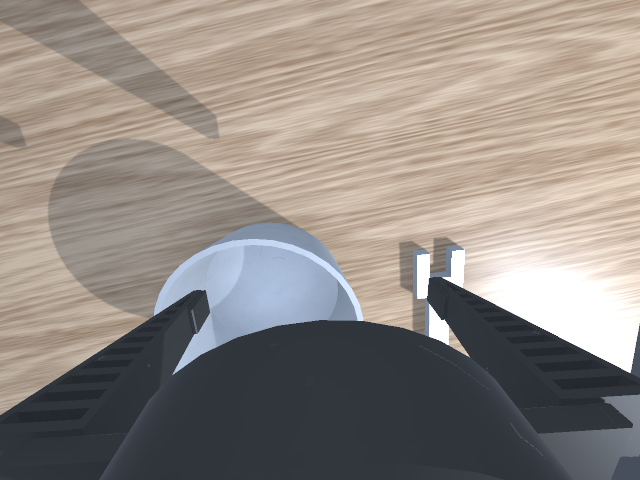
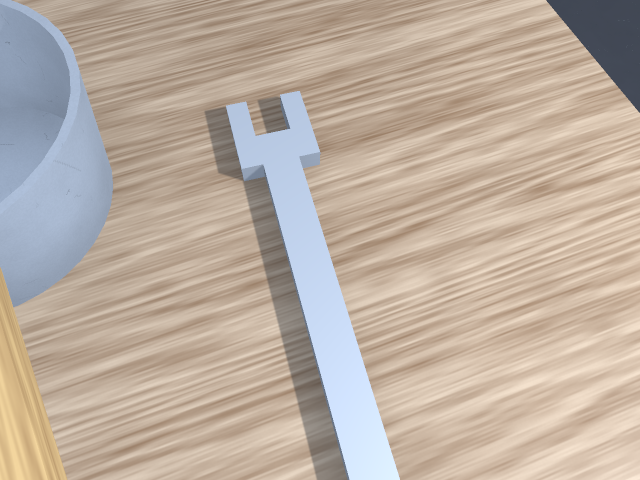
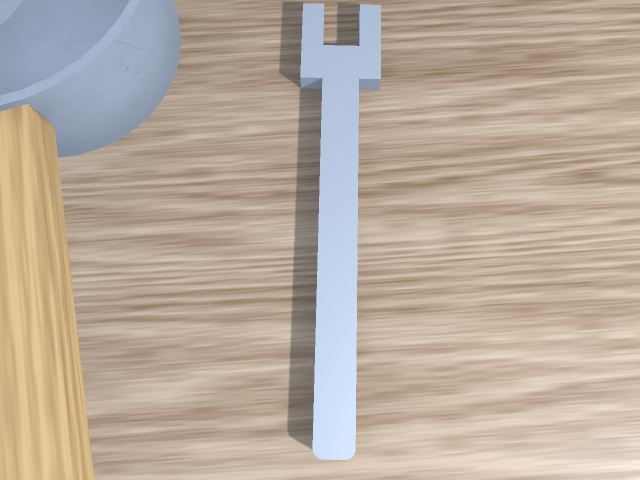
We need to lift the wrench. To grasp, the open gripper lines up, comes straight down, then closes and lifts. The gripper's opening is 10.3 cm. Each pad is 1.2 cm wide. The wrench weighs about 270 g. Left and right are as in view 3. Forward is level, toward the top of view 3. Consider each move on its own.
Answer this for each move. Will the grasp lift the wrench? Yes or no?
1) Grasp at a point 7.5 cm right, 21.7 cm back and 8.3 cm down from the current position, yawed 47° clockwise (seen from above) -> No
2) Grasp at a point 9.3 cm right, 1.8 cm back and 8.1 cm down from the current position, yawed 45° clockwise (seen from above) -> No
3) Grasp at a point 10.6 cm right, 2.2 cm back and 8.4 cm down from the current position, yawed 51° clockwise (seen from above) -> No
